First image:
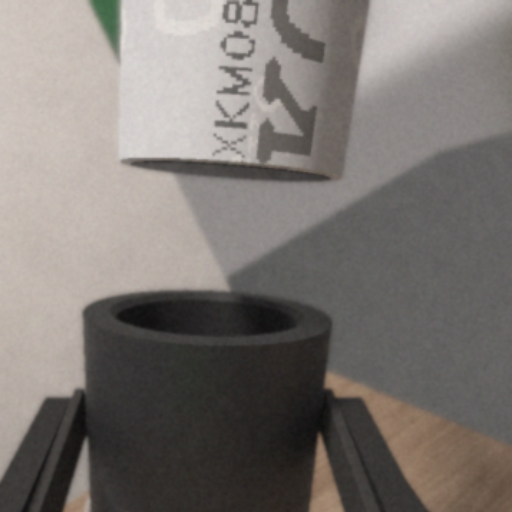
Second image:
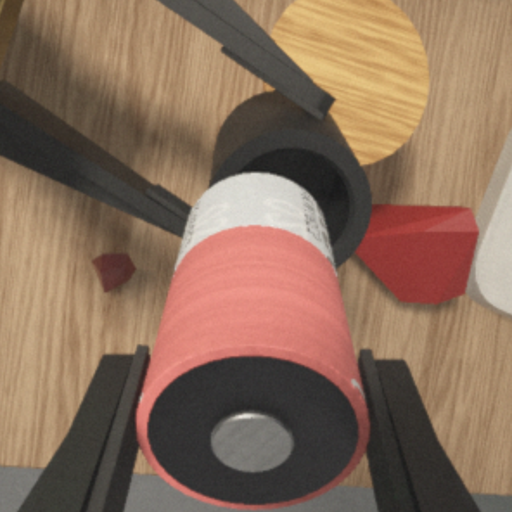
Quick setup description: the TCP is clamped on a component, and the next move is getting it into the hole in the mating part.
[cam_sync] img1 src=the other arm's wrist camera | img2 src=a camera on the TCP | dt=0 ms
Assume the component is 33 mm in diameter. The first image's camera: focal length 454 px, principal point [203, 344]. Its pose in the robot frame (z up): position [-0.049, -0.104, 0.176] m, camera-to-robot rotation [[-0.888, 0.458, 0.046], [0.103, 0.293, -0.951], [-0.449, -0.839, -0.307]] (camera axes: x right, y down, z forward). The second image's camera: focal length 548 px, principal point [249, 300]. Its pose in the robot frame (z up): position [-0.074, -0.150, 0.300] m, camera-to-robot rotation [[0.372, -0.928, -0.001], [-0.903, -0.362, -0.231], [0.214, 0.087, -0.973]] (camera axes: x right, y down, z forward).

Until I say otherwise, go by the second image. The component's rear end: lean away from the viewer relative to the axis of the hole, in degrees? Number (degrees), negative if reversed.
1
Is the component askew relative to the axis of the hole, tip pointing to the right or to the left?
right
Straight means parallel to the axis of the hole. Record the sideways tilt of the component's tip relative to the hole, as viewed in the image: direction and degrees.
Right, 2°
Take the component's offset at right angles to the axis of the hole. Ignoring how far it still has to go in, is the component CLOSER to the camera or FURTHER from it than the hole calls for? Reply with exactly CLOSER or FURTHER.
CLOSER
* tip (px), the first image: [229, 173]
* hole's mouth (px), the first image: [207, 310]
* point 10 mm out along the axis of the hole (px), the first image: [209, 255]
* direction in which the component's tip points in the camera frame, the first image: [-0.07, 0.95, 0.30]
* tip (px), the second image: [256, 240]
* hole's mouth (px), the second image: [289, 213]
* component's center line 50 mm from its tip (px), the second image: [253, 385]
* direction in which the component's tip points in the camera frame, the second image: [0.02, -0.55, 0.84]
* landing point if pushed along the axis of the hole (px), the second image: [254, 202]
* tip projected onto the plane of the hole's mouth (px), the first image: [222, 323]
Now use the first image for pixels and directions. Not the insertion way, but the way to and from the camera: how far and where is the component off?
10 mm too close to the camera
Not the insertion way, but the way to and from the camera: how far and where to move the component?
10 mm farther from the camera
